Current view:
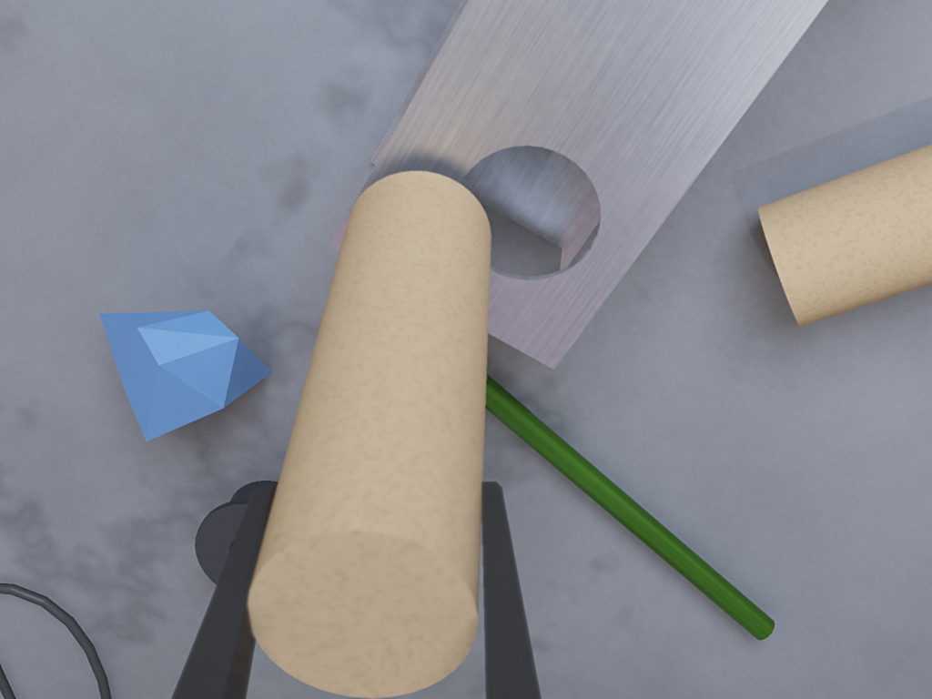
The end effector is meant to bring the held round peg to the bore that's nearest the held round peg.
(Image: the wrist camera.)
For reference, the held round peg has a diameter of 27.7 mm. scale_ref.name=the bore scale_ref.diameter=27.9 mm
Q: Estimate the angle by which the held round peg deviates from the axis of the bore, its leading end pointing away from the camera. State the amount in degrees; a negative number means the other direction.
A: -0.4
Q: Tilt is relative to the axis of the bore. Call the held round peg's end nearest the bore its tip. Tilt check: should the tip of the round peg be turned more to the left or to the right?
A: right
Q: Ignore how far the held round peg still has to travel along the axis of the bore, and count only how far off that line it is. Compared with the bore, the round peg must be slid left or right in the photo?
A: Right
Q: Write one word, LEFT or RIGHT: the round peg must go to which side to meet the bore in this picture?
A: RIGHT
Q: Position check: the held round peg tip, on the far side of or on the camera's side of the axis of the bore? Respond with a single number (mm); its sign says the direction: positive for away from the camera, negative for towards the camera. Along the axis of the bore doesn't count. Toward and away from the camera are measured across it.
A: 8.4
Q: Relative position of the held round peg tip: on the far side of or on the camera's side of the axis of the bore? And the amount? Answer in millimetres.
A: far side, 8.4 mm
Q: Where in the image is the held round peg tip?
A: (418, 238)
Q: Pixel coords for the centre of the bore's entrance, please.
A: (527, 215)
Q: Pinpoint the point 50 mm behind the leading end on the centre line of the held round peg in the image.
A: (397, 385)
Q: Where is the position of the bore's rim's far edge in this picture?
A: (509, 277)
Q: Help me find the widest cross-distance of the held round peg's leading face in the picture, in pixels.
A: 145 px
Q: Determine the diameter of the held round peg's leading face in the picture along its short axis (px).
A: 128 px
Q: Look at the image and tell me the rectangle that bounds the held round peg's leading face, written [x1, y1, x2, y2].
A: [346, 171, 490, 300]
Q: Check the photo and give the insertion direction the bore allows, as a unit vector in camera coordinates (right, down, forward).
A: [0.11, -0.51, 0.85]
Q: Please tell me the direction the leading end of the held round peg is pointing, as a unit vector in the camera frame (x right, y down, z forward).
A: [0.03, -0.54, 0.84]
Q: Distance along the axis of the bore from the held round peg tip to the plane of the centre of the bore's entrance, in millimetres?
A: 4.2 mm
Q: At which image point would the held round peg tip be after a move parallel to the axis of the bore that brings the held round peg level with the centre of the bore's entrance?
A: (422, 228)
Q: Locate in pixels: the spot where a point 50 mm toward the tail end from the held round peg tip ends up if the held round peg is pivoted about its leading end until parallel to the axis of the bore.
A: (370, 377)
